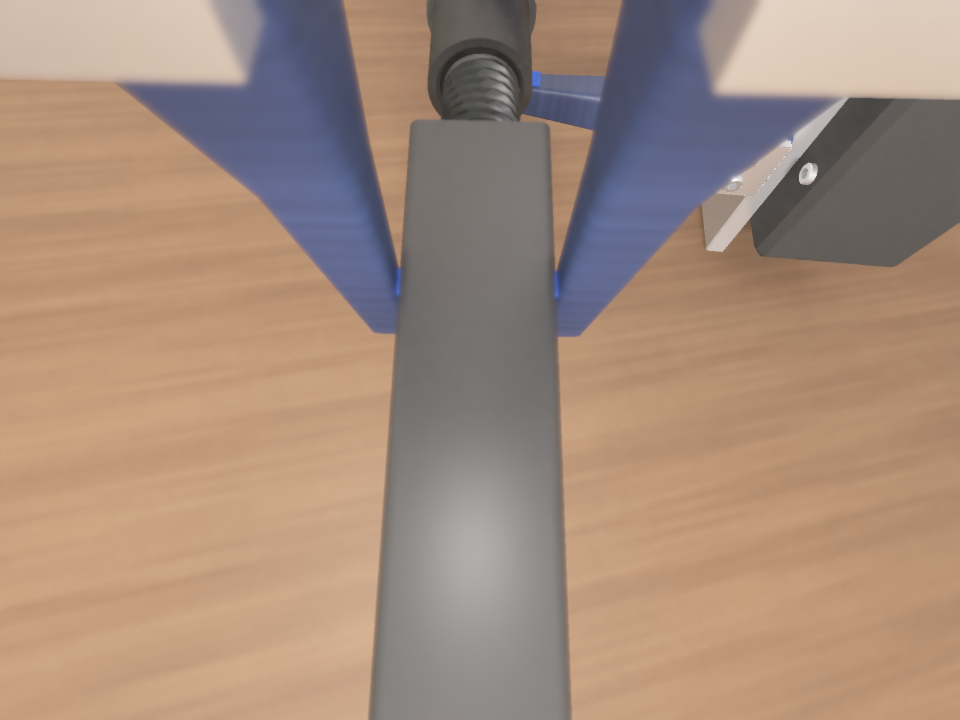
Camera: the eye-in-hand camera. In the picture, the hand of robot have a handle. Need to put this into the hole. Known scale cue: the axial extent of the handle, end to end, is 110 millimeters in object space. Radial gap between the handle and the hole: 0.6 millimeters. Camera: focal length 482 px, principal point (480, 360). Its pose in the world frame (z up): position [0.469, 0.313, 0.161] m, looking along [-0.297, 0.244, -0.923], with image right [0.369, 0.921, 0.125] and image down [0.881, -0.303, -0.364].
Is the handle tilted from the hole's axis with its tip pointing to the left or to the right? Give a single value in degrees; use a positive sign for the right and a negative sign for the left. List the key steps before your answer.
Tip at (480, 88)
50 mm back along its center line: (477, 302)
If it were straight, that would be at (477, 302)
The difference has a component of 0.0 px to the left
At about 5.99 px/mm, that's 0.0 / 5.99 = 0.0 mm
Its rear end leans asin(0.0 / 50) = 0° that way
=> 0
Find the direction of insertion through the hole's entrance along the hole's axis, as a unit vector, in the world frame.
[-0.92, 0.38, -0.01]
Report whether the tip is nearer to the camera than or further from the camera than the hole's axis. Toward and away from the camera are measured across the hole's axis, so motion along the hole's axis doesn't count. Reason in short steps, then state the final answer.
Tip at (480, 88), hole at (480, 90)
Gap along the axis ≈ 2.8 mm
Pushed straight in, it lands at (481, 78)
Its miss has a component of 11.5 px nearer to the camera
Scale that way ≈ 4.3 px/mm
Offset = 11.5 / 4.3 = 2.7 mm
=> nearer
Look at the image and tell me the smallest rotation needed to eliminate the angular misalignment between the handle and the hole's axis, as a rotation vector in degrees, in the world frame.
[0, 0, 0]
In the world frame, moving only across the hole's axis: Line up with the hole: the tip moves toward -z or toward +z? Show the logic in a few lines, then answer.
Move to the right ≈ -0.2 mm, along [0.38, 0.92, 0.11]
Move further from the camera ≈ 2.7 mm, along [0.05, 0.10, -0.99]
z: -0.2 × 0.11 + 2.7 × -0.99 = -2.7 mm
=> -z
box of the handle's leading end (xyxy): [445, 54, 516, 117]
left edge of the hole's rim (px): (439, 89)
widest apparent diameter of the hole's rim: 81 px
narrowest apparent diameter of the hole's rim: 72 px
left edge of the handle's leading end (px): (445, 87)
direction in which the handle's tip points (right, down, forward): [0.01, -0.93, 0.38]
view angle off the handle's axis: 38°
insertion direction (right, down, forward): [0.01, -0.93, 0.38]
